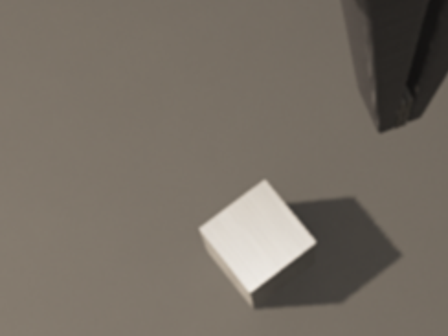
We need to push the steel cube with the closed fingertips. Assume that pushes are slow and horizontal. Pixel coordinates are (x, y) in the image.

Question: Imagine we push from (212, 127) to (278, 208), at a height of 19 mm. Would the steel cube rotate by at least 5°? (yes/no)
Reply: yes

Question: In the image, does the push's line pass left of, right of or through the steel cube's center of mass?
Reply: Right of it

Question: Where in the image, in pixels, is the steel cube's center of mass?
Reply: (259, 246)
